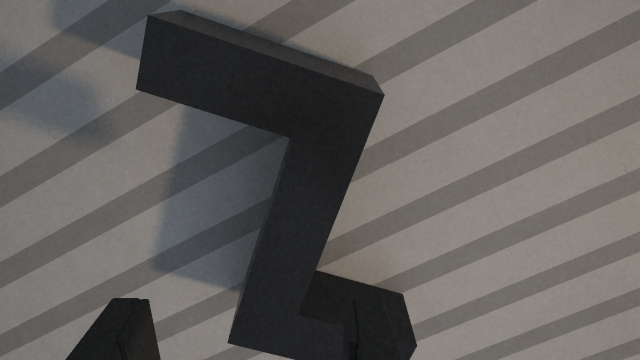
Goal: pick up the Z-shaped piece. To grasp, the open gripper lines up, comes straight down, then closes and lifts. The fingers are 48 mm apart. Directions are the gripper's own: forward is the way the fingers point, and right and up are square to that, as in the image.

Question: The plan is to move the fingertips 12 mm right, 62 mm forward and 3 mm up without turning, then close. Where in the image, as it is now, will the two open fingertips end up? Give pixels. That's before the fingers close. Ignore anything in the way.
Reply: [242, 209] and [367, 209]

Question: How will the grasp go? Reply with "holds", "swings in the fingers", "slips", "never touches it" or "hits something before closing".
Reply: holds

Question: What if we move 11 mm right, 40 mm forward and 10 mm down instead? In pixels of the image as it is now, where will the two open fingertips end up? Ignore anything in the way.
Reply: [231, 271] and [369, 271]
